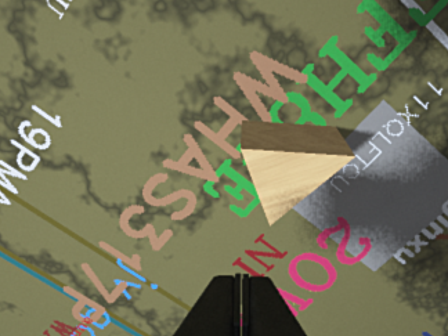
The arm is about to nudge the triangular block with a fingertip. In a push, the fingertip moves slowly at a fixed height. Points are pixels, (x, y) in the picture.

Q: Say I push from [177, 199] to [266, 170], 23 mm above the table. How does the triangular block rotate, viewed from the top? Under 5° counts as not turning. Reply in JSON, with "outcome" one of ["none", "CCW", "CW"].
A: {"outcome": "none"}

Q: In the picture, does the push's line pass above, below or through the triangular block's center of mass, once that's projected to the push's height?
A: Through it

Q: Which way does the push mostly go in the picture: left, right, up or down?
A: right
